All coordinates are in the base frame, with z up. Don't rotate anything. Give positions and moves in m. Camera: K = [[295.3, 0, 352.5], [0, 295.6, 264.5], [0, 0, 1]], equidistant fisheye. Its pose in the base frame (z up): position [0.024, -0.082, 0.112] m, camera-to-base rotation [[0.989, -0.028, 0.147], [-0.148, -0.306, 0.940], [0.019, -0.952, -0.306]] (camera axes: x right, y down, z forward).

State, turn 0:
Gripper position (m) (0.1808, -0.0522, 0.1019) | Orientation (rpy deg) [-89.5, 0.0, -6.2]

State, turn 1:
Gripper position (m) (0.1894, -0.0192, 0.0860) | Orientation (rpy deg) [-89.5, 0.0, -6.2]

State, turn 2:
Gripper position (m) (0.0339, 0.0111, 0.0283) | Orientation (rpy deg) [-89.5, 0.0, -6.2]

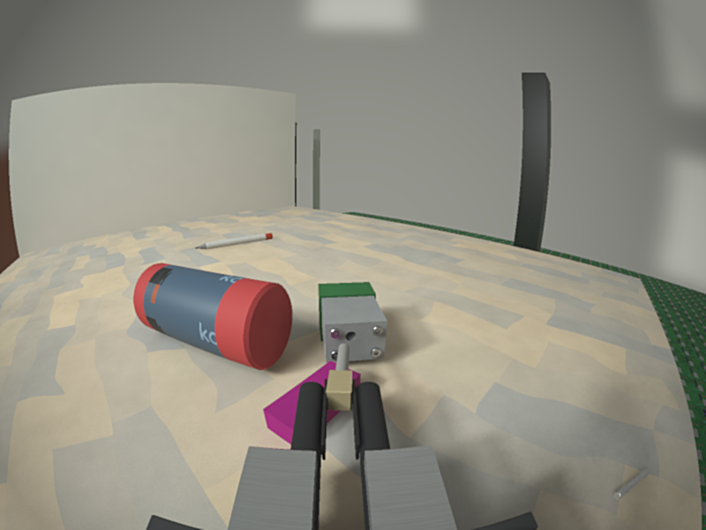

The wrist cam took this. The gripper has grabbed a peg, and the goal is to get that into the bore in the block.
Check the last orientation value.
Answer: [-89.5, 0.0, -6.2]
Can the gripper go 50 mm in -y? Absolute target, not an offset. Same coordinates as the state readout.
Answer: (0.0339, -0.0389, 0.0283)
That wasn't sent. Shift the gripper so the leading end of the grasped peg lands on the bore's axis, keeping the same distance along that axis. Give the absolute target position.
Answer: (0.0391, 0.0111, 0.0287)
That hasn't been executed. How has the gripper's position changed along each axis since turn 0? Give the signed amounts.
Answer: (-0.1469, 0.0633, -0.0736)
